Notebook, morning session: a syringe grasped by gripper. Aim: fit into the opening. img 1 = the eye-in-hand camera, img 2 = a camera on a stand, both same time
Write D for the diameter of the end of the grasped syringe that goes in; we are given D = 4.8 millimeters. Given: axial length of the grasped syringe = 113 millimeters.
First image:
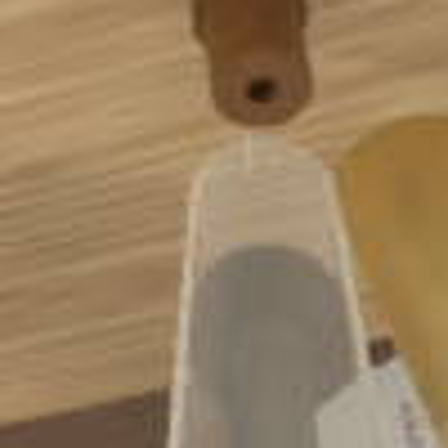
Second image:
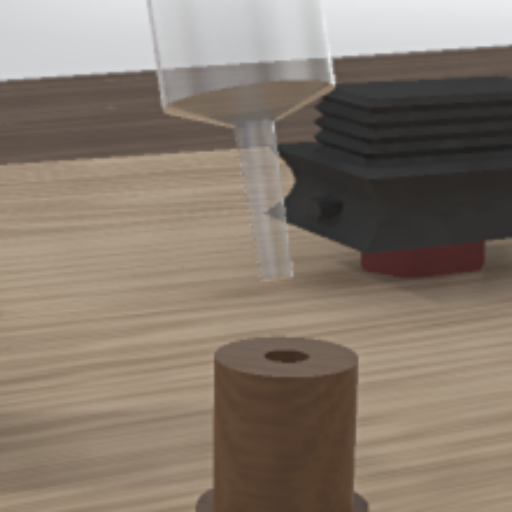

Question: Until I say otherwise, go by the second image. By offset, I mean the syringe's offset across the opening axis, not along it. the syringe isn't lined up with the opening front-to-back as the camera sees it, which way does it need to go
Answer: back, away from the camera

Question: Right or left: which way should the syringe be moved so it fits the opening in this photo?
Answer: right

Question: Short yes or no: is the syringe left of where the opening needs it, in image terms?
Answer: Yes

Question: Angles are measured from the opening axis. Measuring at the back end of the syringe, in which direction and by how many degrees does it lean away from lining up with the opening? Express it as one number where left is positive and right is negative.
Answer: +10°

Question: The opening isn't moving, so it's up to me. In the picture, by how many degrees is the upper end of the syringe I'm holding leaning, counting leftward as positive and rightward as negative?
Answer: 10°

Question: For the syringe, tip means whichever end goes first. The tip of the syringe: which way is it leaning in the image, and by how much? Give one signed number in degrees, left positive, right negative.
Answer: -10°

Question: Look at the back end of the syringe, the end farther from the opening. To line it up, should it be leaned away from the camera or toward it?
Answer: Toward it
